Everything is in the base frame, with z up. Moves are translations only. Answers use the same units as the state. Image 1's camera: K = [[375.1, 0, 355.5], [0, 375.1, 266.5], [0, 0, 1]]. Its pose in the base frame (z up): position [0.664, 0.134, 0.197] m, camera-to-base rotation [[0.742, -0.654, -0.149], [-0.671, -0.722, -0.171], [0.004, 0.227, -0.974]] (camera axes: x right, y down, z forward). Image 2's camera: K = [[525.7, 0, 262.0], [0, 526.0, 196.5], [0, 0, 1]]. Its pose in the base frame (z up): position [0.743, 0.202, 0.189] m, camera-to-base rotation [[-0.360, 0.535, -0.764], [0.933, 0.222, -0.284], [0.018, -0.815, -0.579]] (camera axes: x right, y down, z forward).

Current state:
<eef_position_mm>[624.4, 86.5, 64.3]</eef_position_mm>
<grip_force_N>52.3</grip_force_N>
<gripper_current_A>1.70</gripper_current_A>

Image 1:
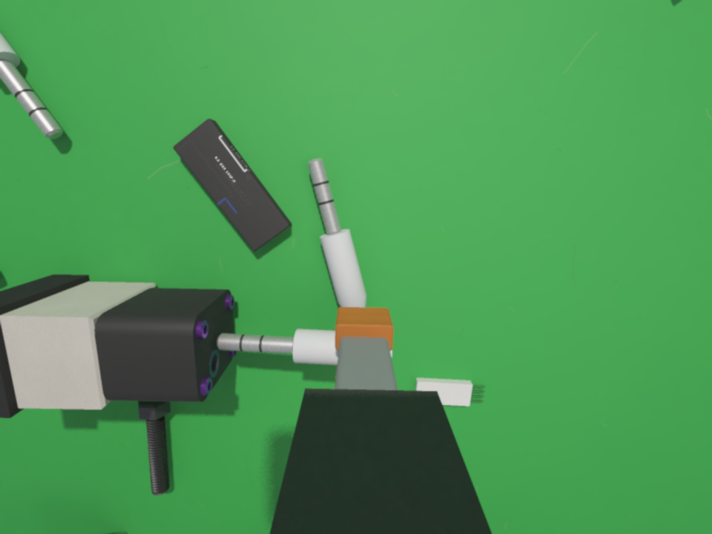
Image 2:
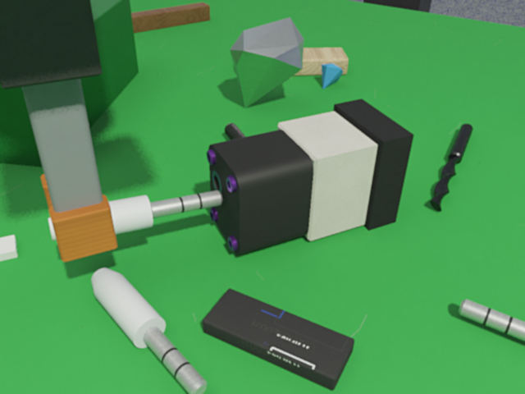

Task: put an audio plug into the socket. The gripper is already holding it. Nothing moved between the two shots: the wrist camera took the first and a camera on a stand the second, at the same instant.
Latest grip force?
52.3 N
